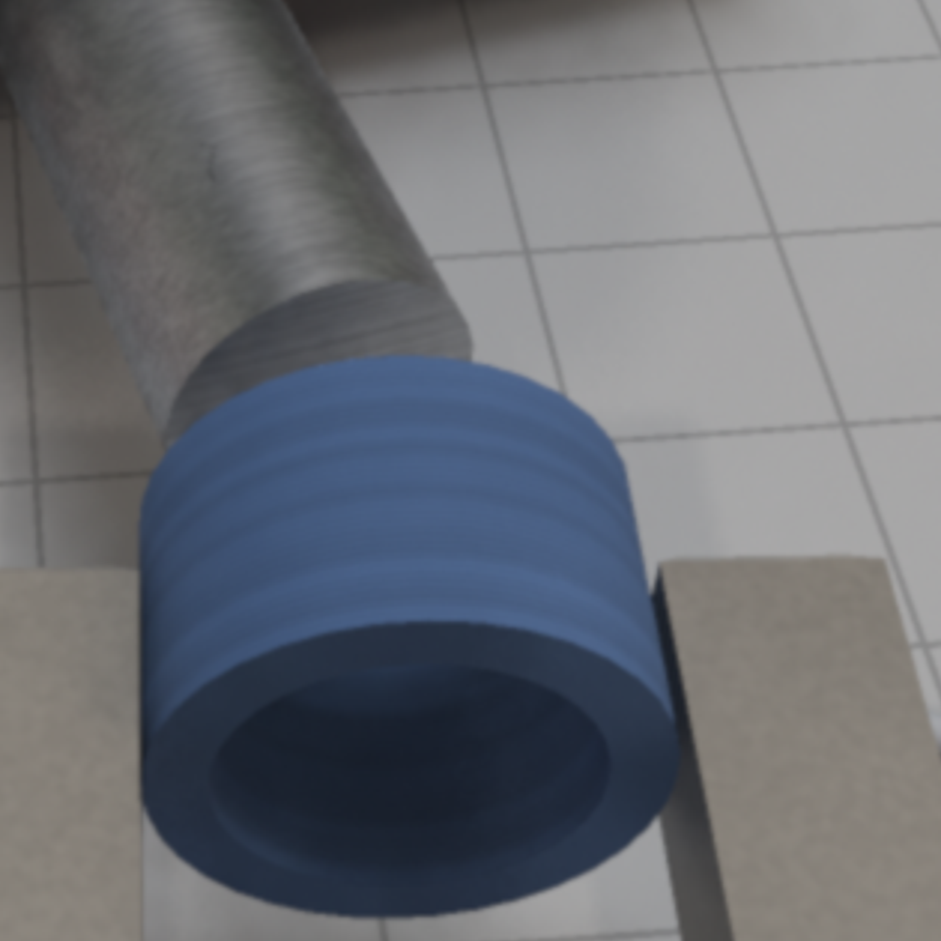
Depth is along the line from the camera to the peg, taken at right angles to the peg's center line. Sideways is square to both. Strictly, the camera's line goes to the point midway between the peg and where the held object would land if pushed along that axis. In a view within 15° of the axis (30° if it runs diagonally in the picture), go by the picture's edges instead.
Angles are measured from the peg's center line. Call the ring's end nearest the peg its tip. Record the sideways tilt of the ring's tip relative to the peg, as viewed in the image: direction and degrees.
Right, 16.1°
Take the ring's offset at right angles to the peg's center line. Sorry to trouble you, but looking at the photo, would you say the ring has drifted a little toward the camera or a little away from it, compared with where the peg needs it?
toward
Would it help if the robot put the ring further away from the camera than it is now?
Yes
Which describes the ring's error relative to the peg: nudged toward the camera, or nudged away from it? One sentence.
It's nudged toward the camera.
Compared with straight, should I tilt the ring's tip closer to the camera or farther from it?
Closer to the camera.
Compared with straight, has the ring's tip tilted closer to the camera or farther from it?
Farther from the camera.
